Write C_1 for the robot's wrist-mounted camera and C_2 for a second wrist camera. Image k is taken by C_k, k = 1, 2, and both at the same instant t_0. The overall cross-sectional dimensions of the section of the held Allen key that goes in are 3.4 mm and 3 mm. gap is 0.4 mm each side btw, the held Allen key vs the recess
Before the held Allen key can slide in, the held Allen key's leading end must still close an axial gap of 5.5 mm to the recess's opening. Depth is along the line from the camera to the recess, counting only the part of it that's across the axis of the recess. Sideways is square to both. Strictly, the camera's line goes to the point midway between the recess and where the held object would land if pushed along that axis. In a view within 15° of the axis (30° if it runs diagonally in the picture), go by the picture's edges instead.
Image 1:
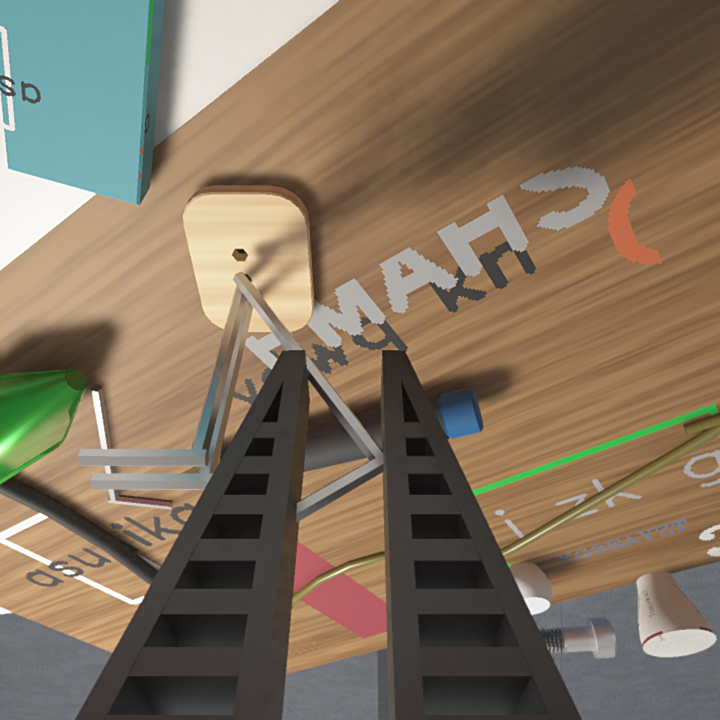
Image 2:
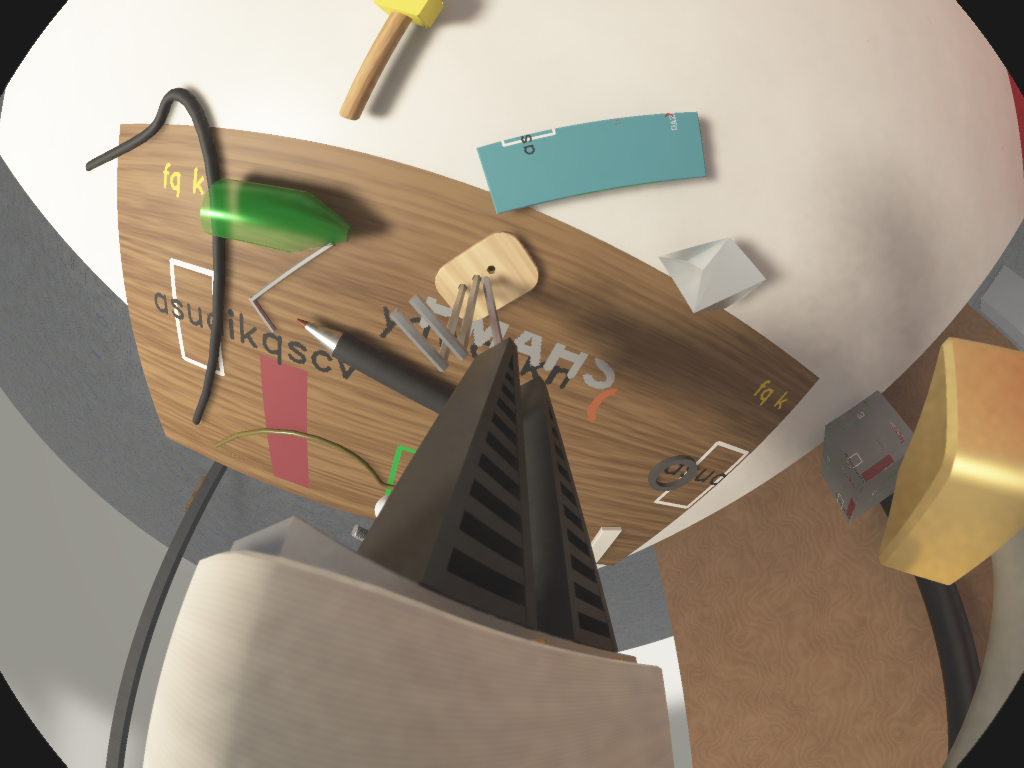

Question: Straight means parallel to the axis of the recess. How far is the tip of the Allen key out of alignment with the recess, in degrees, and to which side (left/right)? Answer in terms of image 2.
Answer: 16 degrees, left
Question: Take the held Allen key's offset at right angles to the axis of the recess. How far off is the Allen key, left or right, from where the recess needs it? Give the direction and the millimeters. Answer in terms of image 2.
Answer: 2 mm left
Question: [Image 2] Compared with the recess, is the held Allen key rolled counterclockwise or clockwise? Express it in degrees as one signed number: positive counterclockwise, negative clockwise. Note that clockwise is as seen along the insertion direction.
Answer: 0
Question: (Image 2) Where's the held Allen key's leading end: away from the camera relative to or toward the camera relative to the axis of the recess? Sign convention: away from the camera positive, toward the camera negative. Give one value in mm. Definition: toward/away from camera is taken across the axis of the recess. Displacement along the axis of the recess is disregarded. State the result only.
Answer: 2
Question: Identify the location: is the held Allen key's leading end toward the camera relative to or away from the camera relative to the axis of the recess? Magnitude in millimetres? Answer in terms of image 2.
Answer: Away, 2 mm
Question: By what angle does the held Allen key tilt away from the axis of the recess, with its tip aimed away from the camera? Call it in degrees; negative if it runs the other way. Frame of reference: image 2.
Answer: -31
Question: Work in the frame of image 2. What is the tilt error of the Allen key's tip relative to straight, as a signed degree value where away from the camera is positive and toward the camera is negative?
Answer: -31°
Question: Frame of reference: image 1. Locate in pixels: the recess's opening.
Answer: (240, 255)
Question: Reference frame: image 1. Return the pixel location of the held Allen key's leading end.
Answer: (238, 276)
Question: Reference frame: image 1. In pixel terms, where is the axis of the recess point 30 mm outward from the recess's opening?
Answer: (217, 333)
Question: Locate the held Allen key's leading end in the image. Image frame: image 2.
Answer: (485, 278)
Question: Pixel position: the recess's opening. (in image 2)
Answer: (491, 269)
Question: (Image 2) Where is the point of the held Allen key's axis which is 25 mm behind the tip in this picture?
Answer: (496, 331)
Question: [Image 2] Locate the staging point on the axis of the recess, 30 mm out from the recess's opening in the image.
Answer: (487, 299)
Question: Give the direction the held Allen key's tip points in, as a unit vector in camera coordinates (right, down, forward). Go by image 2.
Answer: [-0.19, -0.93, 0.31]
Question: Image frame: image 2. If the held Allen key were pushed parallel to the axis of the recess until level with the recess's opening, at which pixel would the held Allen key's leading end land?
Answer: (486, 273)
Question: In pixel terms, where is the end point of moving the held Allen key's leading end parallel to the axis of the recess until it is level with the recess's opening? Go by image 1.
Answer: (242, 264)
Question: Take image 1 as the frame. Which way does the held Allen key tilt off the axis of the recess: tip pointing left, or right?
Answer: Left
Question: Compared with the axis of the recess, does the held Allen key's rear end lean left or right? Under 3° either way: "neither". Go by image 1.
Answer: Right
